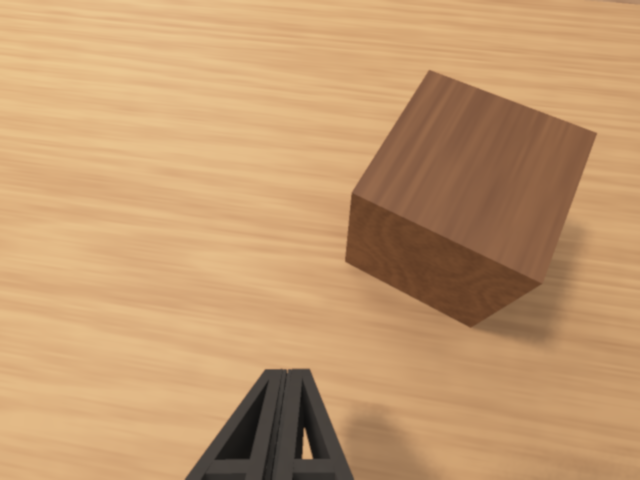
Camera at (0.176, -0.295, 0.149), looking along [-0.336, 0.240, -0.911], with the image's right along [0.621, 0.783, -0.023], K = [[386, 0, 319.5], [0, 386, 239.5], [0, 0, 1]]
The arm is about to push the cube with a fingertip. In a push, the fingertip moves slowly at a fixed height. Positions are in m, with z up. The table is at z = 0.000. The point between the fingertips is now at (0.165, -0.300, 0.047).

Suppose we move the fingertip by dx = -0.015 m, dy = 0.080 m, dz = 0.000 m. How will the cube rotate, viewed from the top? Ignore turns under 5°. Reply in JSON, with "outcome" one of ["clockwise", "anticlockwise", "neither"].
{"outcome": "neither"}

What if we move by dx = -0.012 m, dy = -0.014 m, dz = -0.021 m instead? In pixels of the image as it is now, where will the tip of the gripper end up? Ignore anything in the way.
(233, 394)

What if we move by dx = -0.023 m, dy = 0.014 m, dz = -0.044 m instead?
(294, 322)

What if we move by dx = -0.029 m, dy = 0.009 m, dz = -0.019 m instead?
(263, 301)

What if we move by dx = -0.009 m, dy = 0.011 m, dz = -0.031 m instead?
(307, 352)
